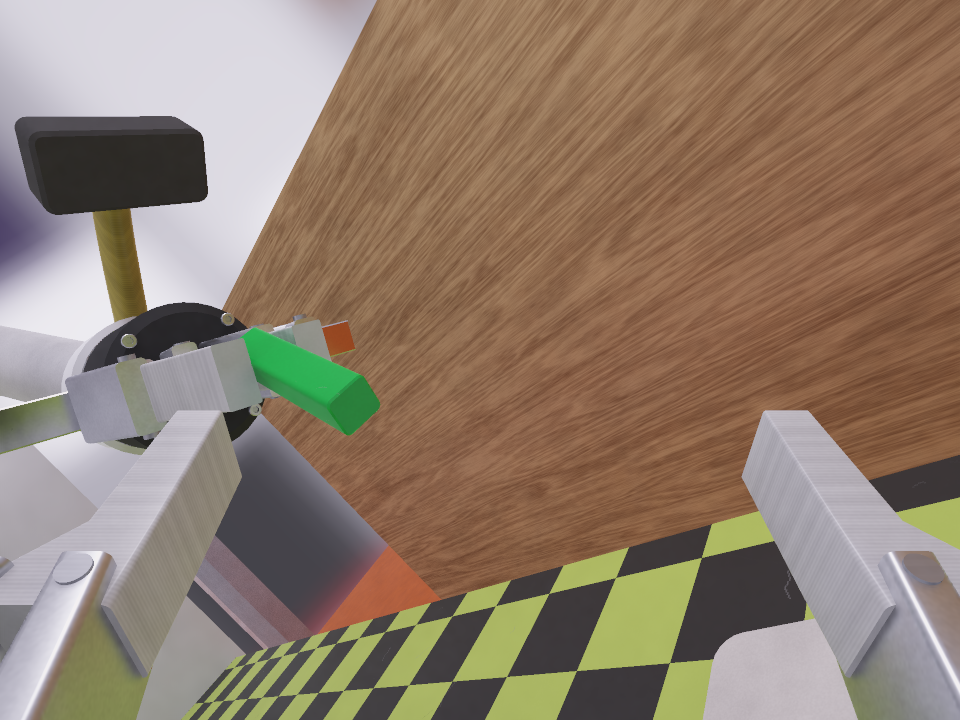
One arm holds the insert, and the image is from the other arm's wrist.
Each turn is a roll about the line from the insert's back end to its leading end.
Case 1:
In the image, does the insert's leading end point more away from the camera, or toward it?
toward

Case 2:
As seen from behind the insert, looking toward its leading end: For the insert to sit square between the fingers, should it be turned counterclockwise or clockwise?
counterclockwise

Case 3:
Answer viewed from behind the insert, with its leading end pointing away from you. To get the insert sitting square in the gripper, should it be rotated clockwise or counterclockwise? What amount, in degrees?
25 deg counterclockwise

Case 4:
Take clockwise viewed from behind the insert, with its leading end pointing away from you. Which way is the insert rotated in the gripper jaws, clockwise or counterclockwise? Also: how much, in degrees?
25 deg clockwise

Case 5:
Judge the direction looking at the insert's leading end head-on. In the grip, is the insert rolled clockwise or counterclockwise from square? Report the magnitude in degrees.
25 deg counterclockwise
